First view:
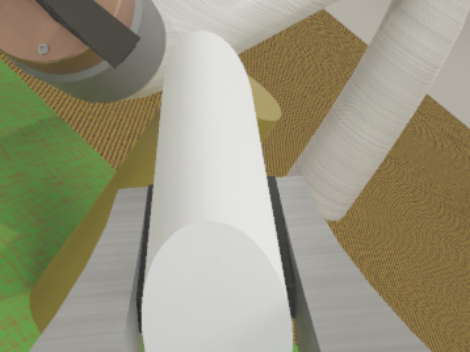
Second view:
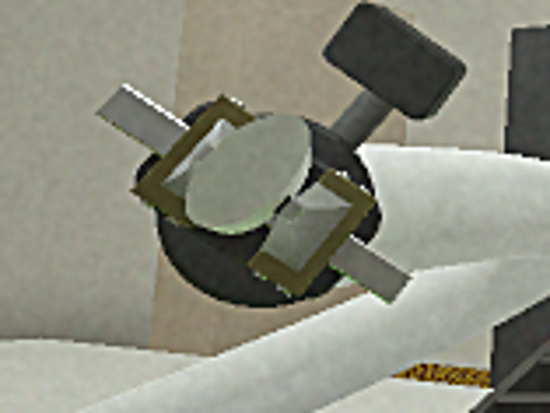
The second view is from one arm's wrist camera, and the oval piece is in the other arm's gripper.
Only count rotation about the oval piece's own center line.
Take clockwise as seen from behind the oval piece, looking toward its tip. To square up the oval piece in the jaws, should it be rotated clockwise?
Yes

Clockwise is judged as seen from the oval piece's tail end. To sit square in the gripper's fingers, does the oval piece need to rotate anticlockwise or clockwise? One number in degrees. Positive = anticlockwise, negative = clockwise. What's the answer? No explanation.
-5.3

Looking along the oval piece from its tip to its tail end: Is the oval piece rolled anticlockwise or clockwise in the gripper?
Clockwise
